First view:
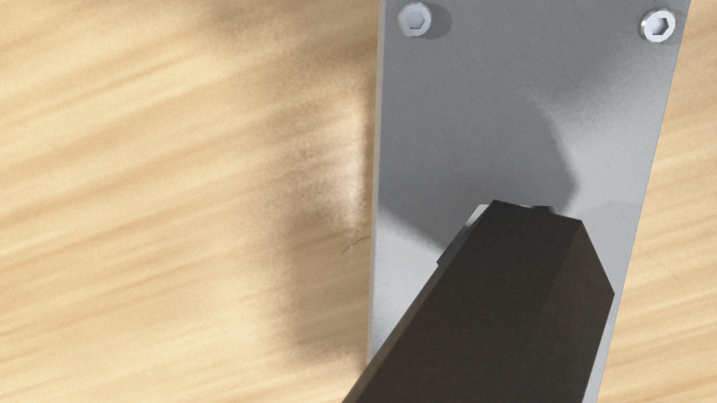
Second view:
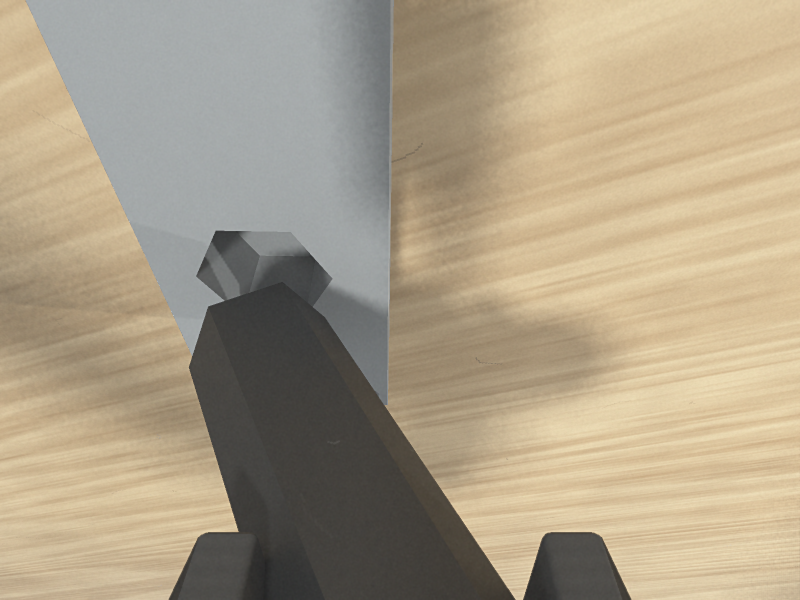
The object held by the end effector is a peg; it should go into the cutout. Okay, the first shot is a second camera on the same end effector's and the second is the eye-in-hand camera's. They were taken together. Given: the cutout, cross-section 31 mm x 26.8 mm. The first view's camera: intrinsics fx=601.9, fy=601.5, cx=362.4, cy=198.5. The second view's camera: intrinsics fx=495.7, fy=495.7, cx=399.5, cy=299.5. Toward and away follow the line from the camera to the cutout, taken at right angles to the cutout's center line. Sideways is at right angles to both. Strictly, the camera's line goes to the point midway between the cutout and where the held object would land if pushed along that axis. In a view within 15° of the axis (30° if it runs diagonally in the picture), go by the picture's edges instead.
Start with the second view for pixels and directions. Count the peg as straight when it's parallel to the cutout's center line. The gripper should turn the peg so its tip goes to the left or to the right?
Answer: So the tip goes to the right.
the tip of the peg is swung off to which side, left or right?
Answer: left
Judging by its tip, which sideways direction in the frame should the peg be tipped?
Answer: Right
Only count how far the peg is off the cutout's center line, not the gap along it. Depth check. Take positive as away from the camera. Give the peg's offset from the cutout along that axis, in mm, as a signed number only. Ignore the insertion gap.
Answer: +6
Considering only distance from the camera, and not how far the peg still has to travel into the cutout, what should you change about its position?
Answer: Move it closer to the camera
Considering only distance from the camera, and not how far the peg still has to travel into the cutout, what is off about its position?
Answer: It is too far from the camera
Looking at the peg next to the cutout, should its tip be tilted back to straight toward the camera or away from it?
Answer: Its tip should be tilted back toward the camera.
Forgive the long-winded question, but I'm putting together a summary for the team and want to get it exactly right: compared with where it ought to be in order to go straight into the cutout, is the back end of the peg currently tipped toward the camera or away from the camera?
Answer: Toward
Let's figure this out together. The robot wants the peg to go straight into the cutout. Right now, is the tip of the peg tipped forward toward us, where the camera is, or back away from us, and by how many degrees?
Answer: Back away from us, 19 degrees.
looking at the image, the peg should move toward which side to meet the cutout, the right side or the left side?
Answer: the left side
